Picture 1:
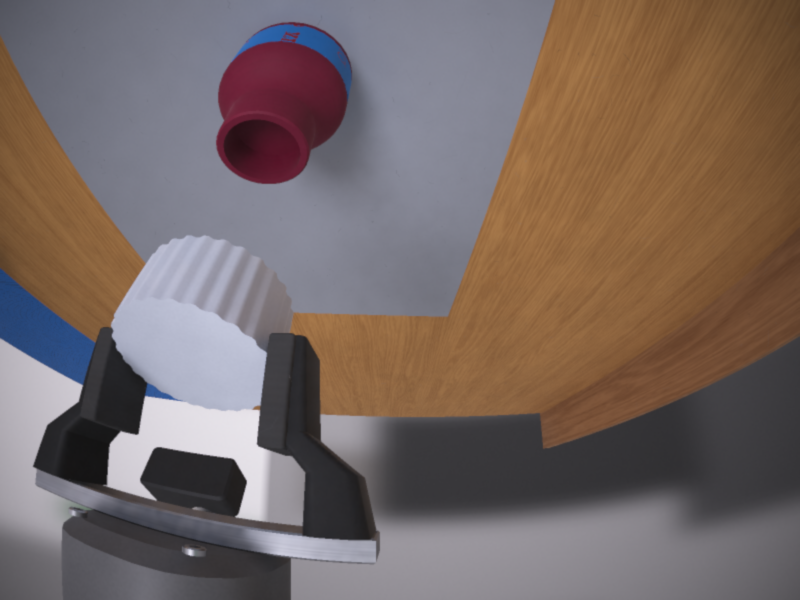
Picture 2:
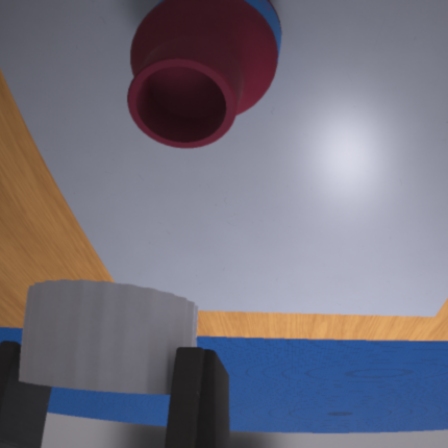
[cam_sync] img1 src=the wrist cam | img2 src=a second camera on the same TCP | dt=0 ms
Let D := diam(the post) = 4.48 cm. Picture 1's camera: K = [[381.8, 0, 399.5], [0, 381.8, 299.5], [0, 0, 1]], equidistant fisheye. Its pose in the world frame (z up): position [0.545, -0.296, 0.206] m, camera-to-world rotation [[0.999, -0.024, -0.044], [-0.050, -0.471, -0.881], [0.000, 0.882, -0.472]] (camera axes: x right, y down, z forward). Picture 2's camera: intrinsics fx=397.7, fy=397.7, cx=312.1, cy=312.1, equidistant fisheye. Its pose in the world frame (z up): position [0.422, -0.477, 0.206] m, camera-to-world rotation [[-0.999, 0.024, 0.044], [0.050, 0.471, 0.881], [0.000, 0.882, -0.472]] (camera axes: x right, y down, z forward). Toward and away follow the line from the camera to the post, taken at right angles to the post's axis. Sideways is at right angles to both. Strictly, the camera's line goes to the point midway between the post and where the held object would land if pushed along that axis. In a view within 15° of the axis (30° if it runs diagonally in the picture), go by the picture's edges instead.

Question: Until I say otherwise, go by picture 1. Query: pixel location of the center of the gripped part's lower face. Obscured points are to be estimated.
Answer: (216, 301)
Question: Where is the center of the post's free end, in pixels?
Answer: (261, 151)
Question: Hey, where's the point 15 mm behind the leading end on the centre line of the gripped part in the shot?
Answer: (201, 338)
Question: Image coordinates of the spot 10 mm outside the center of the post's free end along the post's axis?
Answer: (256, 166)
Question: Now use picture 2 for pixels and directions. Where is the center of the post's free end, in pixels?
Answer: (180, 106)
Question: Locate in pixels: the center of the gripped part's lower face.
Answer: (112, 301)
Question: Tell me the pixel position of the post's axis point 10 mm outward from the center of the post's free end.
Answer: (174, 121)
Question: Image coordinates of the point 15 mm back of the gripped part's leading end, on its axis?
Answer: (108, 354)
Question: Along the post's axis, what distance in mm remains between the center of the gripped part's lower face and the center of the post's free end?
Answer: 81.8 mm
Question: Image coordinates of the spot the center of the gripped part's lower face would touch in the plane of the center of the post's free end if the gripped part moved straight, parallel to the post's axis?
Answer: (172, 126)
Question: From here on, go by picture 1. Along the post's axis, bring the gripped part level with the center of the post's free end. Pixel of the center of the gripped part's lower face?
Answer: (267, 134)
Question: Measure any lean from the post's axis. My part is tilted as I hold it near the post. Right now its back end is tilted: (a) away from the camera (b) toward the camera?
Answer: b
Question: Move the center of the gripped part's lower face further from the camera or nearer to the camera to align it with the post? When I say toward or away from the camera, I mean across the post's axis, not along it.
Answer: Further
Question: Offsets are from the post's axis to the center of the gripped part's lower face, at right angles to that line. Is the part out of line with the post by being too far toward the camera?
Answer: Yes
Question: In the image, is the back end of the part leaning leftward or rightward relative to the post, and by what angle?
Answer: Leftward, 8°
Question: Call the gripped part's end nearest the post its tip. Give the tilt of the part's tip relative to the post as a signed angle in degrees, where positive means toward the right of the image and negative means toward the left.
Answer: +8°
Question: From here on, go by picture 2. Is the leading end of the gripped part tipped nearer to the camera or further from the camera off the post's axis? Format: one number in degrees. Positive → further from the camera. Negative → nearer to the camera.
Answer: -16
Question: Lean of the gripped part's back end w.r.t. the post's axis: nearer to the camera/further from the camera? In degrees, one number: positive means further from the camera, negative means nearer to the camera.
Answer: 16
